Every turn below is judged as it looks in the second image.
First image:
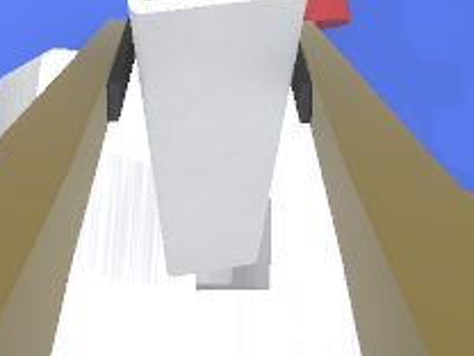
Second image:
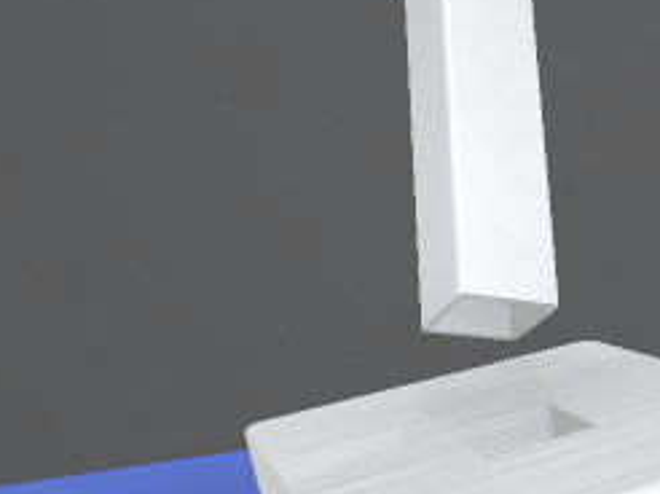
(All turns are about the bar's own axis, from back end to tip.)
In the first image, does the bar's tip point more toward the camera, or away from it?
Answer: away
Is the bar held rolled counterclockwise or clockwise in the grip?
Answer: clockwise
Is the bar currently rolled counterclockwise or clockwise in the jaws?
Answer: clockwise
